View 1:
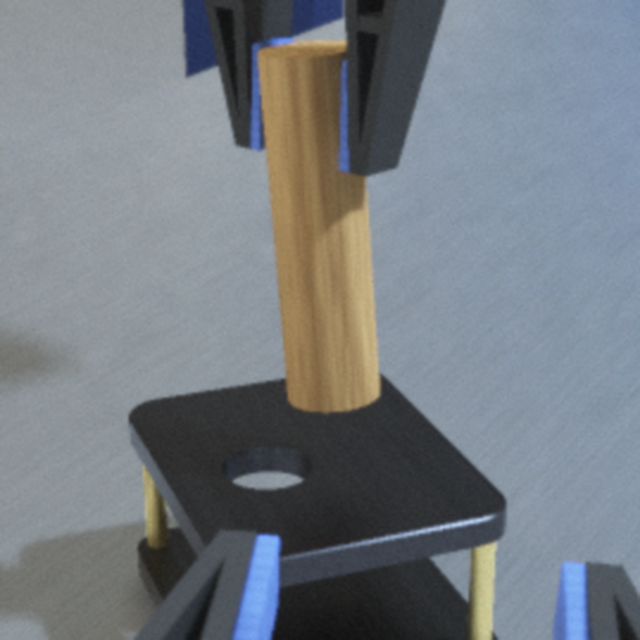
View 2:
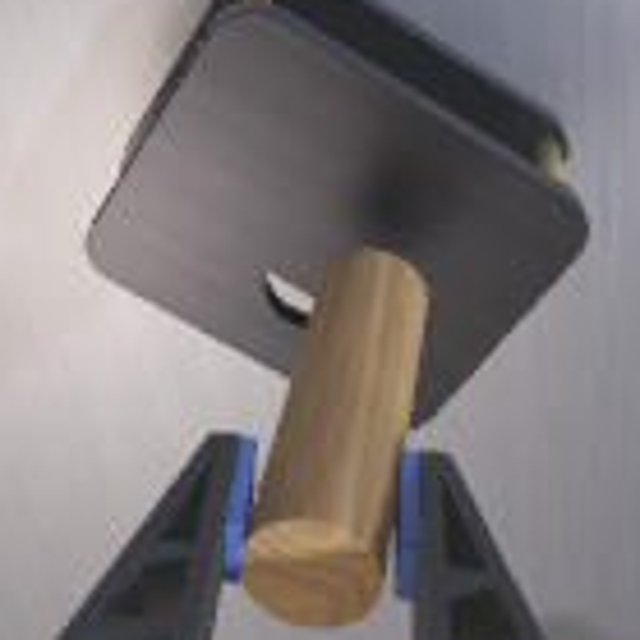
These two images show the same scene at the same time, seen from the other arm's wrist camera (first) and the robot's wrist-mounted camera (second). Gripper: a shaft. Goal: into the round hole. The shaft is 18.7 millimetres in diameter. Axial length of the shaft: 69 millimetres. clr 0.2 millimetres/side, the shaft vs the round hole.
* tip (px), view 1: (333,394)
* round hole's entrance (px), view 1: (267,467)
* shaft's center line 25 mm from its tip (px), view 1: (324,276)
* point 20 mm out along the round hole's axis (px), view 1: (265,379)
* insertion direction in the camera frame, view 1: [0.01, 0.90, 0.43]
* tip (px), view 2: (372,297)
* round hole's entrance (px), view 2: (314,287)
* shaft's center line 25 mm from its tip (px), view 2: (354,379)
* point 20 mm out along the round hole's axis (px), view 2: (307,346)
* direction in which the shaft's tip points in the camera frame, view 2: [0.19, -0.53, 0.82]
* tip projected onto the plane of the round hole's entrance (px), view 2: (374,250)
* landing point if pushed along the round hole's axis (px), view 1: (334,466)
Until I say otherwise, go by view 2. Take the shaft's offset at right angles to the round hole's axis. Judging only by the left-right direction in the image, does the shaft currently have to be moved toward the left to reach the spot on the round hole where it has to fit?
Yes
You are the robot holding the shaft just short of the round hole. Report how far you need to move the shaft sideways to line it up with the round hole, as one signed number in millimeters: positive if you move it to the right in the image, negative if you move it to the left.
-10.5 mm
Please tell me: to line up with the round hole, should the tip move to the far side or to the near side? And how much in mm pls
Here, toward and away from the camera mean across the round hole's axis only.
far side, 9.0 mm
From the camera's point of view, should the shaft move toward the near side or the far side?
Toward the far side.
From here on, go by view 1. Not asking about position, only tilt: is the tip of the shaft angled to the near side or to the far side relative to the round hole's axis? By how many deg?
near side, 4 degrees
